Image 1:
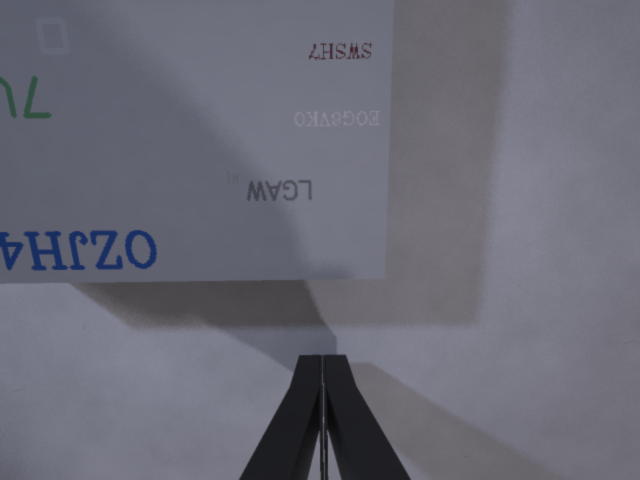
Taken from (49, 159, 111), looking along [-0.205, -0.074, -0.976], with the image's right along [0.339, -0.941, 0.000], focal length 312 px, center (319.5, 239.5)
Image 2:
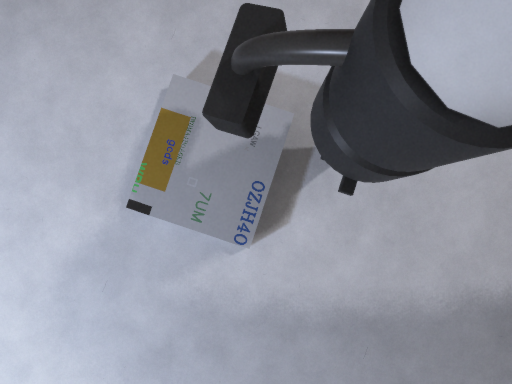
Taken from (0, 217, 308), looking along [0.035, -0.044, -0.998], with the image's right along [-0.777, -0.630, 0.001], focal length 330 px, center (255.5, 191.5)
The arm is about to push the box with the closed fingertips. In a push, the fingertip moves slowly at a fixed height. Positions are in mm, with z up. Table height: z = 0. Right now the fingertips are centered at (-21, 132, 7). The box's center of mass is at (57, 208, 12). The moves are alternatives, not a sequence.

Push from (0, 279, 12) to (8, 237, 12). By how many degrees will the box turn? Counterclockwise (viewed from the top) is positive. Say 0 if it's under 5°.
12

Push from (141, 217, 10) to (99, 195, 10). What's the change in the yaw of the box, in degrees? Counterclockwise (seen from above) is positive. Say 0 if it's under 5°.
-9

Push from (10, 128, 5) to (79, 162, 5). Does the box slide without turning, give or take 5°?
No

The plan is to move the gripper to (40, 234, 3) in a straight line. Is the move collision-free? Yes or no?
No

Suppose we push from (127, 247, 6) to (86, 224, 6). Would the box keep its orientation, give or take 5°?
Yes.

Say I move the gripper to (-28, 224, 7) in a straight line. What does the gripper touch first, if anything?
Nothing
